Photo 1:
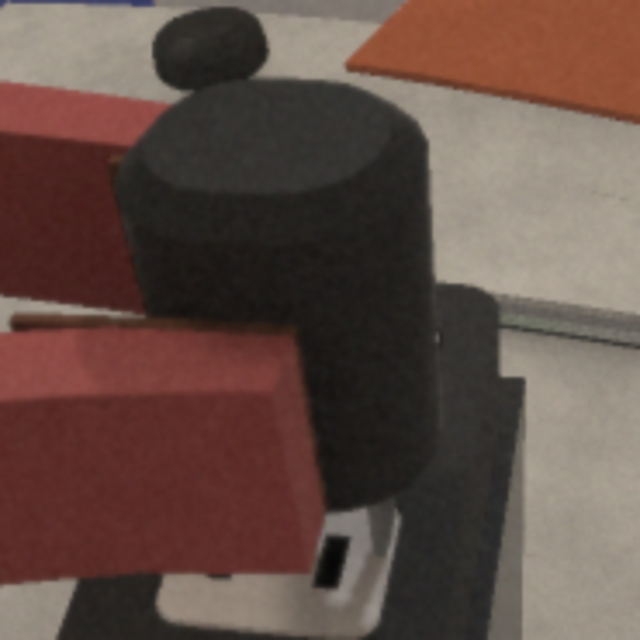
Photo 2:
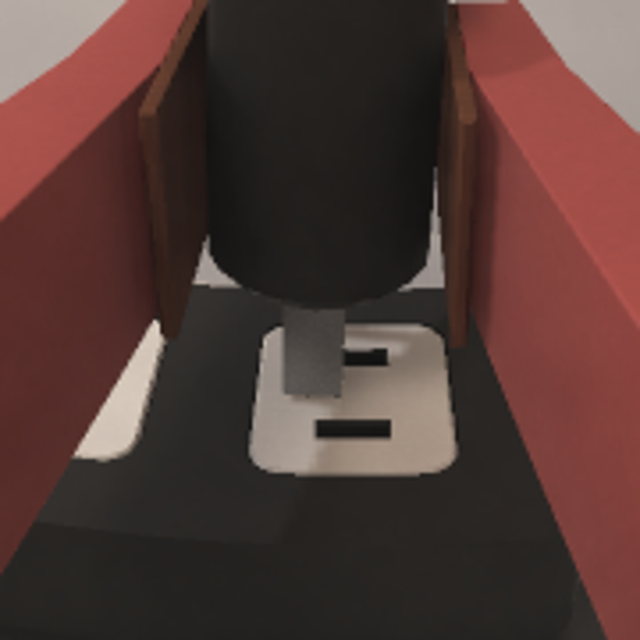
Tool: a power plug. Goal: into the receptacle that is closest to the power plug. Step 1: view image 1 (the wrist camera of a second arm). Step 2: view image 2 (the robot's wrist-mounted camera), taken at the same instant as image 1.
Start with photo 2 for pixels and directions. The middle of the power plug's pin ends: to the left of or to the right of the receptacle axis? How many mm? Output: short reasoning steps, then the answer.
Lower end at [315, 359], receptacle at [353, 392]
Gap along the axis ≈ 0.3 mm
Pushed straight in, it lands at [315, 361]
Its miss has a component of 36.8 px left
Scale that way ≈ 9.09 px/mm
Offset = 36.8 / 9.09 = 4.0 mm
Answer: 4.0 mm left
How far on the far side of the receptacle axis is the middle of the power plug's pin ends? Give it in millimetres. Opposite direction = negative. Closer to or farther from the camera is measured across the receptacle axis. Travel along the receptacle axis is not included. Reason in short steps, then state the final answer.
Photo 2: lower end at [315, 359], receptacle at [353, 392]
Photo 1: lower end at [331, 530], receptacle at [278, 556]
Let g be the gap along the axis, d the offset away from photo 2's camera, and s the offset to the right in photo 2
s ≈ -4.1 mm
In photo 2 it looks 3.9 mm out along the axis: 0.75 g + 0.66 d + 0.01 s = 3.9
In photo 1 it looks 6.7 mm across the axis (right is positive): 0.94 d - 0.35 s = 6.7
Solving: g = 0.3 mm, d = 5.6 mm
Answer: 5.6
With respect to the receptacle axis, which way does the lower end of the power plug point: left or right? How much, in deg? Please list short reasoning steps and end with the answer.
Lower end at [315, 359]
30 mm back along its center line: [323, 135]
If it were straight, that would be at [309, 136]
The difference has a component of 14.1 px right
At about 9.87 px/mm, that's 14.1 / 9.87 = 1.4 mm
Its rear end leans asin(1.4 / 30) = 3° that way, so its lower end points left
Answer: 3° left
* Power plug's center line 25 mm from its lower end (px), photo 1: [305, 381]
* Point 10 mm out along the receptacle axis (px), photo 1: [265, 499]
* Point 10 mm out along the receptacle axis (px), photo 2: [352, 324]
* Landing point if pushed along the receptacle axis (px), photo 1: [332, 532]
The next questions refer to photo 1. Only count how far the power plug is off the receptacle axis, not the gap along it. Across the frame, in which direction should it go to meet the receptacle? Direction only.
left
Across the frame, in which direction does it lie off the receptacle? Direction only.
right
